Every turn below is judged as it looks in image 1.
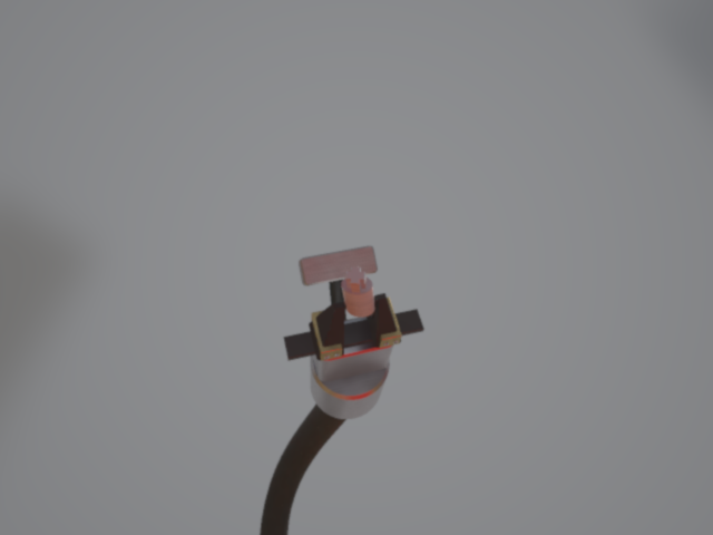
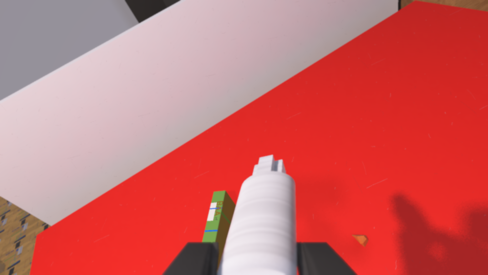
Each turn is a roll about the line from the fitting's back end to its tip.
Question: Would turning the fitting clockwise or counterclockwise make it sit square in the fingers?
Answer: Counterclockwise
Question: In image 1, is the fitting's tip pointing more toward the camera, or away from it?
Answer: Toward
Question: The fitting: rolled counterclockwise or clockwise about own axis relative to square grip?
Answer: Clockwise
